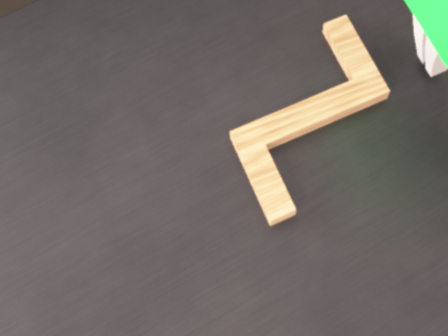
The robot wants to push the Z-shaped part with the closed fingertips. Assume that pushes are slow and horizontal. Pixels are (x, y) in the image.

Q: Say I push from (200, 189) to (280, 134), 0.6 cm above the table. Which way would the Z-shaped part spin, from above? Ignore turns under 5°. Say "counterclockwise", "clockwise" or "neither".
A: neither
